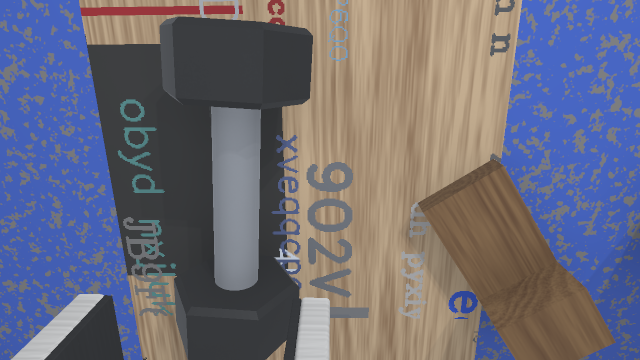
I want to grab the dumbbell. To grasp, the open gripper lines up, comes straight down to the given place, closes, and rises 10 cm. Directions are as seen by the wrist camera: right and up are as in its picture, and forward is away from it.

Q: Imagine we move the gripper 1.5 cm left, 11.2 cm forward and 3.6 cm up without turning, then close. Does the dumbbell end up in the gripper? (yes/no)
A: yes
